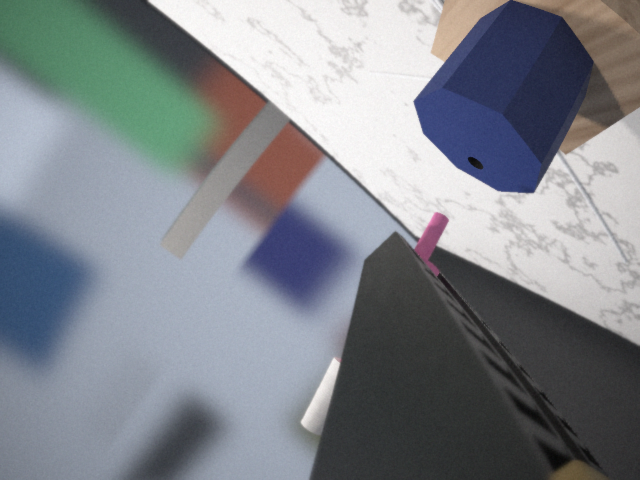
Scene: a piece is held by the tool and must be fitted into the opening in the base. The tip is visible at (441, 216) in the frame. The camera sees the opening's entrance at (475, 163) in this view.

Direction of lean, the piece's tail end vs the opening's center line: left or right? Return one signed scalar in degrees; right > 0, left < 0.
7
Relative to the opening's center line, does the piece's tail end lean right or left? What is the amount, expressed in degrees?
7° right
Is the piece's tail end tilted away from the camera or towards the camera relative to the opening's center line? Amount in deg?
6° towards
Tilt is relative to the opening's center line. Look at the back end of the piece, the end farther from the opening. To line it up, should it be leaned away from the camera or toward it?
Away
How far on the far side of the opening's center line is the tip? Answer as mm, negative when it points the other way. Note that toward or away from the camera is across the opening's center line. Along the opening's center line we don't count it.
1.0
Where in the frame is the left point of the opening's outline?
(467, 157)
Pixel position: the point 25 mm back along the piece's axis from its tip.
(397, 295)
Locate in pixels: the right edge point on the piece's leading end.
(449, 221)
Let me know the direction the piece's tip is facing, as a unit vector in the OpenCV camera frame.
[0.53, -0.84, 0.13]
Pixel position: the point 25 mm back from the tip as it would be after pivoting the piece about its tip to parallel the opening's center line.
(387, 289)
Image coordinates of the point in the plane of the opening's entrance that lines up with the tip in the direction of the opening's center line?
(477, 166)
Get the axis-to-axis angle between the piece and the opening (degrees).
9
